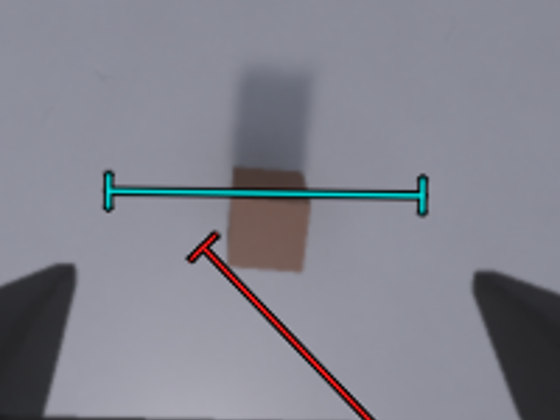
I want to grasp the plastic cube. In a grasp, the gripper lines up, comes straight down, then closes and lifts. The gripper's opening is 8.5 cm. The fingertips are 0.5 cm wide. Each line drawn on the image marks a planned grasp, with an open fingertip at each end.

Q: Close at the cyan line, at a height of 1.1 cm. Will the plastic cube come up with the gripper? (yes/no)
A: yes
